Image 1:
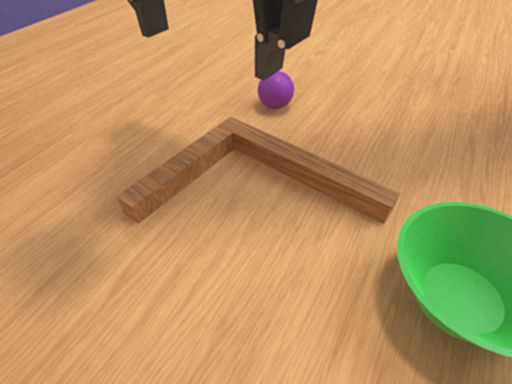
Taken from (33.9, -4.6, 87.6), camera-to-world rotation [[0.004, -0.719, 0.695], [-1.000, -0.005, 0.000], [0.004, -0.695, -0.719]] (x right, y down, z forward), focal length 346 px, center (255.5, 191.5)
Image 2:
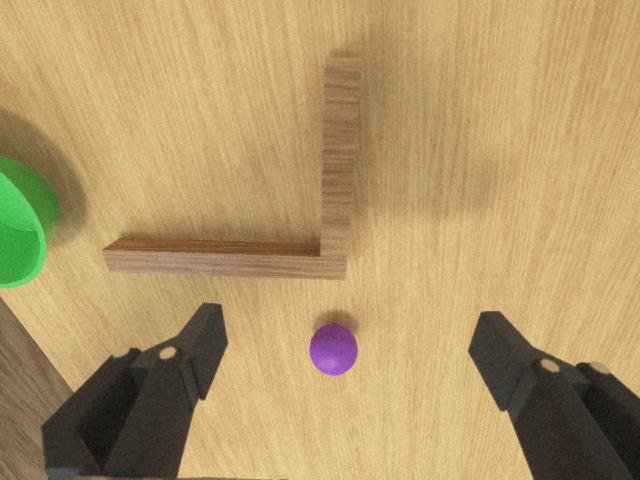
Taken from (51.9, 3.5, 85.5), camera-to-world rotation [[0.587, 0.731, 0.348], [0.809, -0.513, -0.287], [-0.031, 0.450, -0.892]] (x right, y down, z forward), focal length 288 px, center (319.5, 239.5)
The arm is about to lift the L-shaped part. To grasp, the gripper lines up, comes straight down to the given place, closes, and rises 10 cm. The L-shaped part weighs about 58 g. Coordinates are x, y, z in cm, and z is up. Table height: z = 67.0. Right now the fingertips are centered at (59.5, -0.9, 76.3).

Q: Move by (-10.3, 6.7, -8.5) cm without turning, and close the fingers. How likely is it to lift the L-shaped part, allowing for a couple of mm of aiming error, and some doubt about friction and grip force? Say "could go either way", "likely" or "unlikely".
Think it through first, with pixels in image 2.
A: Open fingertips: (232, 16) and (444, 17)
Their height above the table: 0.8 cm
Way in: clear.
Between the pads: nothing. They close 0.7 cm to the side of it.
Answer: unlikely
